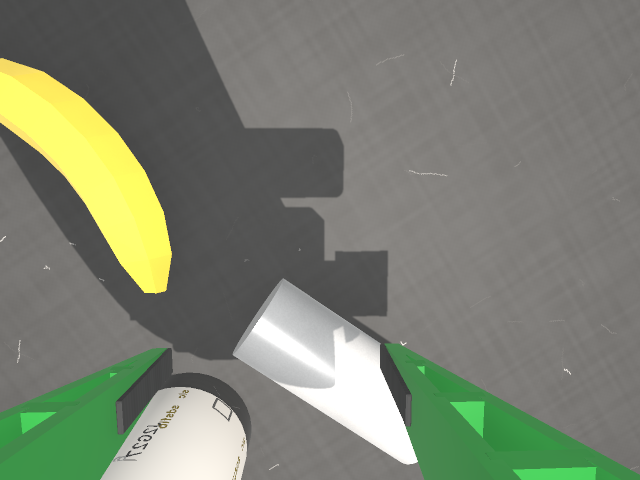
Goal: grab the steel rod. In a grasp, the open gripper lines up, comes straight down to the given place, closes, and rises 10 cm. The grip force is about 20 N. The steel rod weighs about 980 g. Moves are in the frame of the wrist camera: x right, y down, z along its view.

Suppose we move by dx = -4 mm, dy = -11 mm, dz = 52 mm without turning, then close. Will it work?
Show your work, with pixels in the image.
Open fingertips: (212, 295) and (352, 293)
Their height above the table: 24 mm
Way in: clear.
The fingers overlap it by 15 mm from their tips.
They meet a corner or a slope.
That's too steep for friction to hold.
Answer: No.

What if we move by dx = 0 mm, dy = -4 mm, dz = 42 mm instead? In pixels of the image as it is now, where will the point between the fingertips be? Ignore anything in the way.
(289, 316)

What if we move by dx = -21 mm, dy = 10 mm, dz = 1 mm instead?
(209, 389)

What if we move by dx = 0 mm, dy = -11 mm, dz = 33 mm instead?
(287, 302)

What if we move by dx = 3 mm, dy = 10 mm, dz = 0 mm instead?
(287, 390)

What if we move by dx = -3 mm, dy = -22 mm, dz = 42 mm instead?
(283, 273)

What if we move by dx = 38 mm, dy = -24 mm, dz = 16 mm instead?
(390, 276)

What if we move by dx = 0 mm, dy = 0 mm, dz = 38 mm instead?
(288, 327)
